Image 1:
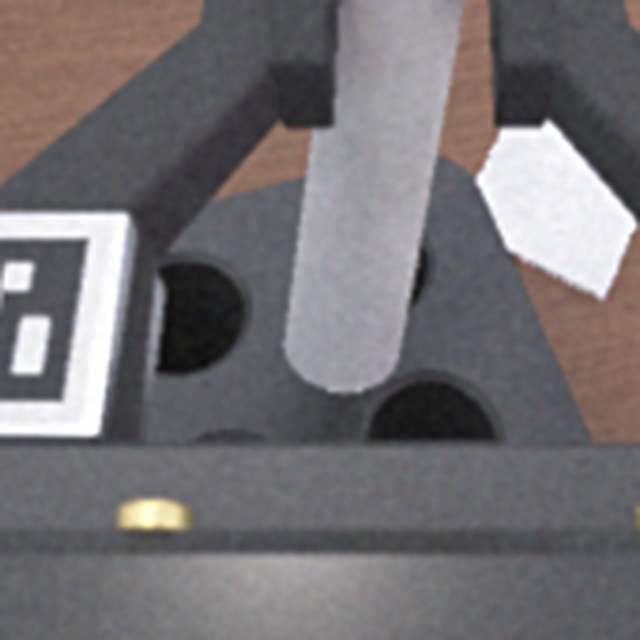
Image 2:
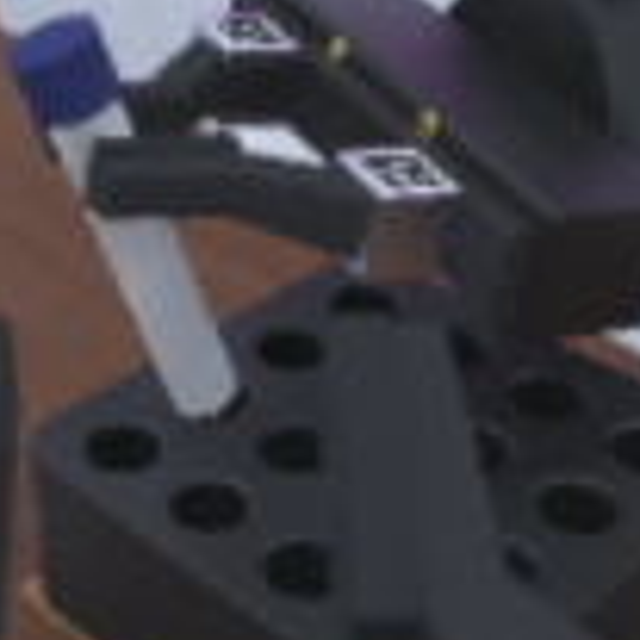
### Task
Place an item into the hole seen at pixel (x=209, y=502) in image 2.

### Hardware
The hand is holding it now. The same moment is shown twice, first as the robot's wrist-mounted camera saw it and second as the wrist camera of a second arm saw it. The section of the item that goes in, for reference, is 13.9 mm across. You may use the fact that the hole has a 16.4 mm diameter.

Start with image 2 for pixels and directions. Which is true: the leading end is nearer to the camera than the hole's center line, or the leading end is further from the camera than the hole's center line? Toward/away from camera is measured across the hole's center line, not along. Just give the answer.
further
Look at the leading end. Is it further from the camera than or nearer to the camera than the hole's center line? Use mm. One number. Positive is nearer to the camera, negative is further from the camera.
-23.4
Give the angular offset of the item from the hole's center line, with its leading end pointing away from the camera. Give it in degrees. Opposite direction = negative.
3
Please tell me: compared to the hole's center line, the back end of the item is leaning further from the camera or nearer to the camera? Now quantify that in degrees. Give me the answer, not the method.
nearer, 3 degrees
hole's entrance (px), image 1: (182, 312)
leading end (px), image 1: (341, 352)
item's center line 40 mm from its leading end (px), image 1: (384, 79)
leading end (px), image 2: (207, 396)
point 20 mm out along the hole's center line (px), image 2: (209, 424)
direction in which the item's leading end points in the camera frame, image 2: [0.34, 0.71, 0.62]
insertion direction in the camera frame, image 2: [0.02, 0.78, 0.63]
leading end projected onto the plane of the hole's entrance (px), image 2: (207, 431)
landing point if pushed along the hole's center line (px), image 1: (340, 387)
